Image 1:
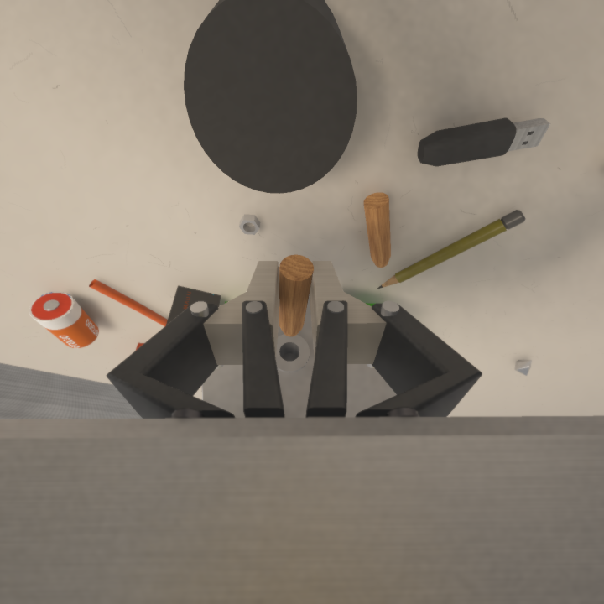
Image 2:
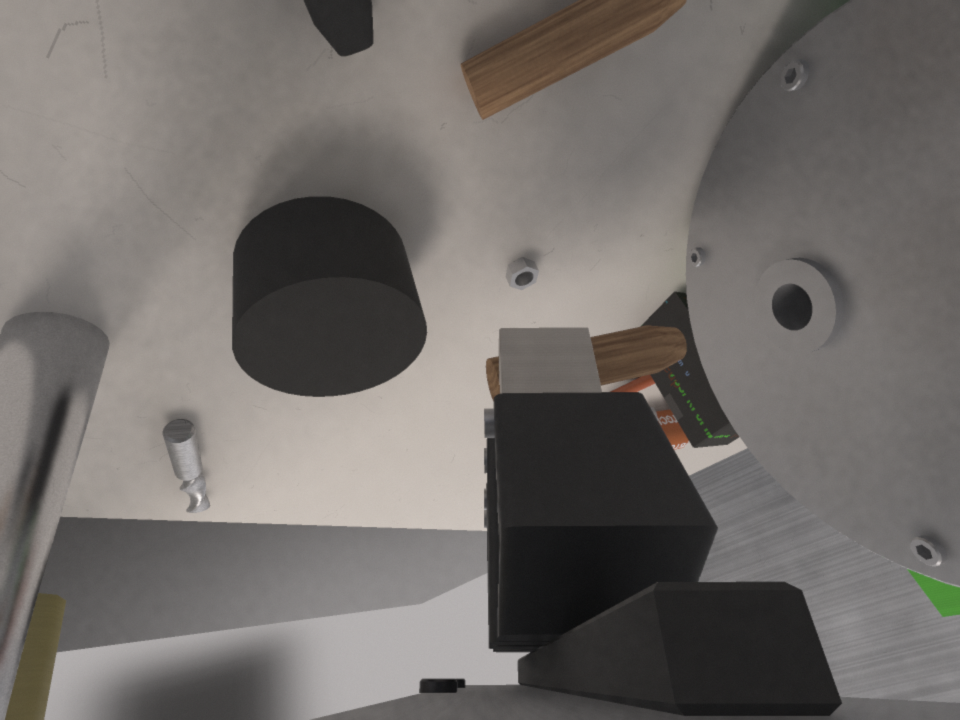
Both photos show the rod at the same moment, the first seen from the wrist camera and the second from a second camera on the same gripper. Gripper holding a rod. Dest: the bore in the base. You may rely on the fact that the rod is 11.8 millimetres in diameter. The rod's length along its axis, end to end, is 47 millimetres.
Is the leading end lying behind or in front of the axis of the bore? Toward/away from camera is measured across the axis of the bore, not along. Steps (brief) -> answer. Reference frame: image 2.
Image 2: leading end at [675, 343], bore at [791, 307]
Image 1: leading end at [290, 329], bore at [289, 351]
Let g be the gap along the axis, d the offset away from image 2's camera, and s the offset downward in image 2
s ≈ 2.3 mm
In image 2 it looks 24.5 mm out along the axis: 0.72 g + 0.69 d - 0.01 s = 24.5
In image 1 it looks 0.3 mm across the axis (right is positive): -0.87 d - 0.49 s = 0.3
Solving: g = 35.6 mm, d = -1.6 mm
Final answer: in front
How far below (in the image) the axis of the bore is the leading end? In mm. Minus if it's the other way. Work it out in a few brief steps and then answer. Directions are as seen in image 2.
Leading end at [675, 343], bore at [791, 307]
Gap along the axis ≈ 35.6 mm
Pushed straight in, it lands at [798, 314]
Its miss has a component of 8.7 px toward the bottom of the picture
Scale that way ≈ 3.86 px/mm
Offset = 8.7 / 3.86 = 2.3 mm
Final answer: 2.3
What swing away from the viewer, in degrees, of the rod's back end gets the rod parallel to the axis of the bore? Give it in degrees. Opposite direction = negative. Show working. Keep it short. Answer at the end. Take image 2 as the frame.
If it were straight, the rod would be seen about 58° from end-on
It's seen about 56° from end-on
Its back end leans 58 - 56 = 2° toward the viewer, so its leading end points away from the viewer
Final answer: 2
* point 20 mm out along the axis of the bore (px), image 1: [289, 337]
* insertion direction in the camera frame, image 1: [-0.03, 0.54, 0.84]
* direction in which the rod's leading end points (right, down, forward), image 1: [-0.06, 0.54, 0.84]
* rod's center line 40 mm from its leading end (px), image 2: [522, 377]
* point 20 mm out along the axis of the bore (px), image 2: [724, 322]
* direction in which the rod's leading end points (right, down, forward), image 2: [0.96, -0.20, 0.19]
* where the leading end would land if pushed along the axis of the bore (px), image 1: [290, 355]
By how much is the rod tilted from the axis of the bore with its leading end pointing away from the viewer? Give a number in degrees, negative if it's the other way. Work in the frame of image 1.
0
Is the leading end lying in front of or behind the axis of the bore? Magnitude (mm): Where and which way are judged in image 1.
in front, 2.8 mm
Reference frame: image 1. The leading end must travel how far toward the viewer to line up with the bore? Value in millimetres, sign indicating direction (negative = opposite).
-2.8
